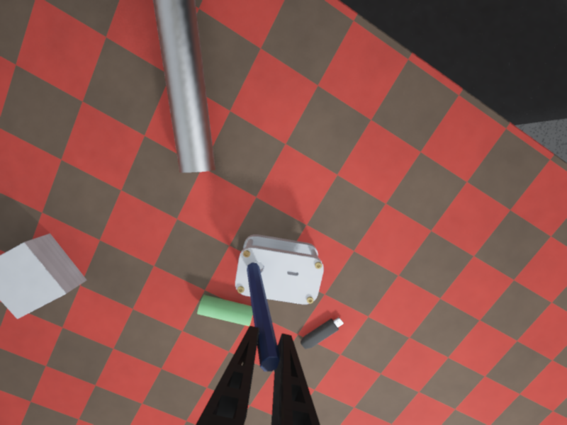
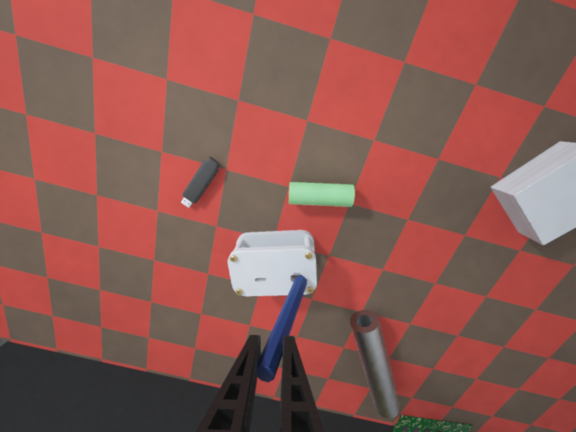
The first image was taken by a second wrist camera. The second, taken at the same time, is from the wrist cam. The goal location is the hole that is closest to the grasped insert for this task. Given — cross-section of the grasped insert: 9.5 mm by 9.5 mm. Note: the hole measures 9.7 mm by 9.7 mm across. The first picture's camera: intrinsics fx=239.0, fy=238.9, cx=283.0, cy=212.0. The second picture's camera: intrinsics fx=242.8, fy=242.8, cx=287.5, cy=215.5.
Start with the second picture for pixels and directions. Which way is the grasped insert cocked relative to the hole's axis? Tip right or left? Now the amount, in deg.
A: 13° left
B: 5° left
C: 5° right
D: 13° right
D

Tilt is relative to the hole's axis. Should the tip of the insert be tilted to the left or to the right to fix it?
The tip should be tilted to the left.
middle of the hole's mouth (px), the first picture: [257, 267]
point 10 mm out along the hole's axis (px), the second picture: [296, 286]
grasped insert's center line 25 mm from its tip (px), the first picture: [256, 287]

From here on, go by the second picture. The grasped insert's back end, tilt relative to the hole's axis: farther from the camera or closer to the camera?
closer

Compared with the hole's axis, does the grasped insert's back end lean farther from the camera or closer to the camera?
closer
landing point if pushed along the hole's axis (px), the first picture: [253, 266]
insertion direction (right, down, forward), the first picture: [-0.03, -0.23, 0.97]

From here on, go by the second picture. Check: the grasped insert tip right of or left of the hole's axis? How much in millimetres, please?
3.3 mm right

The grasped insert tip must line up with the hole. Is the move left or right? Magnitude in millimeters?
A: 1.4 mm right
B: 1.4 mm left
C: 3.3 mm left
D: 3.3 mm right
C
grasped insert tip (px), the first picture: [252, 267]
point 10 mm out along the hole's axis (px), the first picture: [256, 273]
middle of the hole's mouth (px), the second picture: [297, 278]
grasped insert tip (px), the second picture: [301, 280]

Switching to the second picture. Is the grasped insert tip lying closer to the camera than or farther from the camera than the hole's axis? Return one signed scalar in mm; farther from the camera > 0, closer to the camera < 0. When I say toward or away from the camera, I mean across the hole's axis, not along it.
0.4

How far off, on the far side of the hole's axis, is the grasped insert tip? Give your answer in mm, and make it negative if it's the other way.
0.4
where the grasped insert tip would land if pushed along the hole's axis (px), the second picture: [301, 279]

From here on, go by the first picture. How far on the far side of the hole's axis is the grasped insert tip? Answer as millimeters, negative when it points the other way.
-0.5

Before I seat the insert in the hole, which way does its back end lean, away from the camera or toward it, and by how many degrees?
Away from the camera, by 5 degrees.

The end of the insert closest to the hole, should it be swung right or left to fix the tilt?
It should be swung right.

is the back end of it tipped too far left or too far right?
right

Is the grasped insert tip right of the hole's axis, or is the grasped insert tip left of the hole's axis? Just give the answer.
left
